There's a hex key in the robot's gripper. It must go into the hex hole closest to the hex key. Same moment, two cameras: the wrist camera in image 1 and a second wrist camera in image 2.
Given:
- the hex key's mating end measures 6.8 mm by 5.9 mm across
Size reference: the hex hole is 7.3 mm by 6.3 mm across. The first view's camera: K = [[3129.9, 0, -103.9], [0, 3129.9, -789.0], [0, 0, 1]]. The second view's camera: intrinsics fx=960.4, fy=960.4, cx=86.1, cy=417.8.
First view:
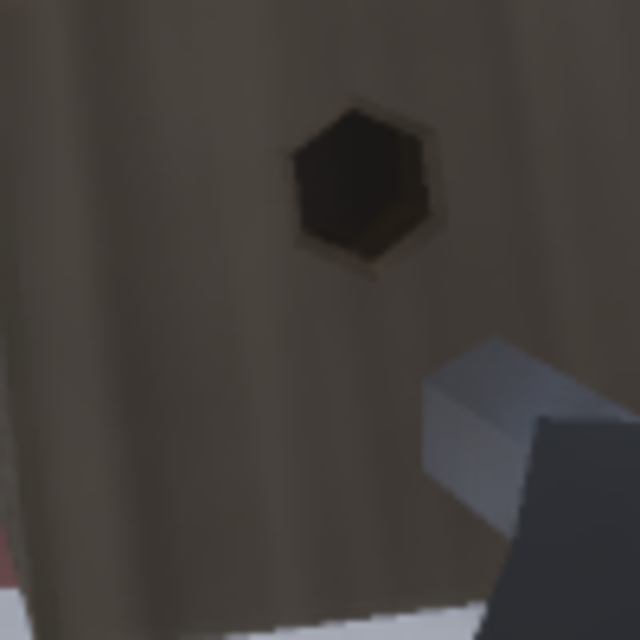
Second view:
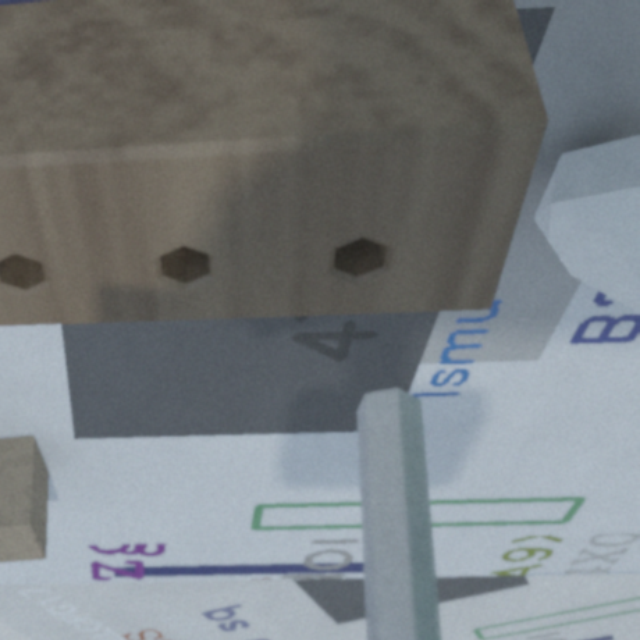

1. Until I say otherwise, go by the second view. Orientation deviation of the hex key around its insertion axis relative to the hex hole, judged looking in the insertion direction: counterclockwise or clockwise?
clockwise

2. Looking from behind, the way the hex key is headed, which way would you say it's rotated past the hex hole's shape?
Clockwise.

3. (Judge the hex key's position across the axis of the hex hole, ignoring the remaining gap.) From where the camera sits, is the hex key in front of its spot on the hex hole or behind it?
in front

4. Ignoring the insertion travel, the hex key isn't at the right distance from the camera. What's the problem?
It's too close to the camera.

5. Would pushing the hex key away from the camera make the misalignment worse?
No

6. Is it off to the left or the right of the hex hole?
right

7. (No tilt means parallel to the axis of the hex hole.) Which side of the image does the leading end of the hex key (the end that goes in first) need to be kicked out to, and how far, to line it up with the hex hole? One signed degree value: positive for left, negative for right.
3°

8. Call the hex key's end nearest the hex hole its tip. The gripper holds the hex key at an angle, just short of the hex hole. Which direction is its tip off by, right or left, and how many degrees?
Right, 3 degrees
